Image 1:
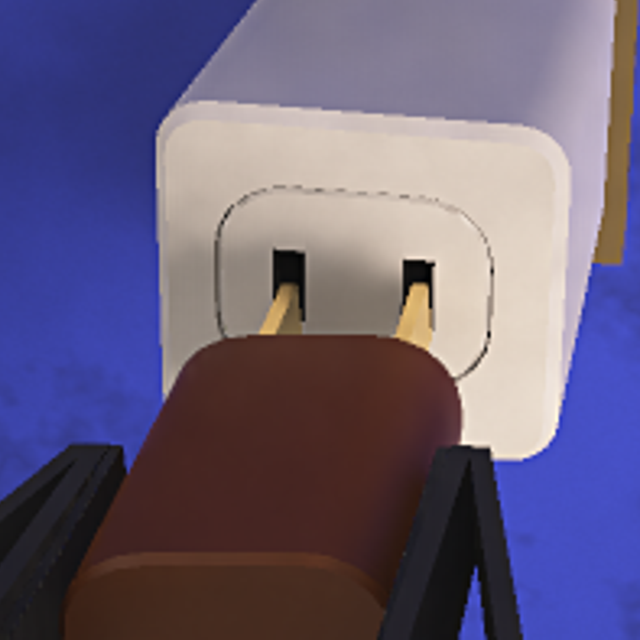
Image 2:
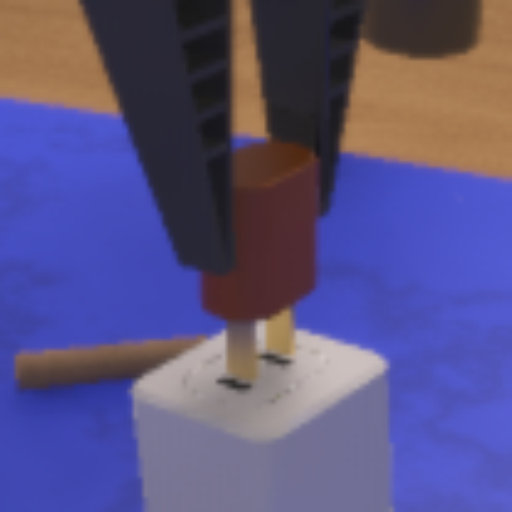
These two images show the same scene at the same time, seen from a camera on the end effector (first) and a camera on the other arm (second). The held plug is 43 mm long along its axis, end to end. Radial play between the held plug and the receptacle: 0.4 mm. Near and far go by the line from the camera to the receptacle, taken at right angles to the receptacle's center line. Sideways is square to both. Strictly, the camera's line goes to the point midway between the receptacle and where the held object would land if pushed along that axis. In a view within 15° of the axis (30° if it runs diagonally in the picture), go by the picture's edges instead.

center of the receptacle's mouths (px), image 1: [353, 290]
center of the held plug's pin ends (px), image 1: [358, 309]
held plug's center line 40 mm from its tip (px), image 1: [240, 619]
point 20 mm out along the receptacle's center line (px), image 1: [297, 414]
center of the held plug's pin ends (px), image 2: [262, 365]
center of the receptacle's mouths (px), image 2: [255, 371]
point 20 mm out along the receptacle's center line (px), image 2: [248, 279]
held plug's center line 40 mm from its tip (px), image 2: [256, 176]
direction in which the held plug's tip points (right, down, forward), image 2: [-0.01, 0.89, 0.45]
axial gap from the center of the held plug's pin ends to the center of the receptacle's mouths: 1.4 mm
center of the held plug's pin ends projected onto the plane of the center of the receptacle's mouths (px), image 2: [262, 371]
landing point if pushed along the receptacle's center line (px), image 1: [361, 301]
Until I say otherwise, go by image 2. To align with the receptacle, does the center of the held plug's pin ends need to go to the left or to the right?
left
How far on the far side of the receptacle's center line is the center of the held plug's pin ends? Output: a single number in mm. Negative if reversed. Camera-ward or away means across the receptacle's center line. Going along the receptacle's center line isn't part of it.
-0.2
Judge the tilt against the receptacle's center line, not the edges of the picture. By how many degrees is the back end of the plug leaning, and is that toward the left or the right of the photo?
2°, toward the right.
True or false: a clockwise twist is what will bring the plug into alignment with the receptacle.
True
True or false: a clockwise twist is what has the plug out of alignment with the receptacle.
False
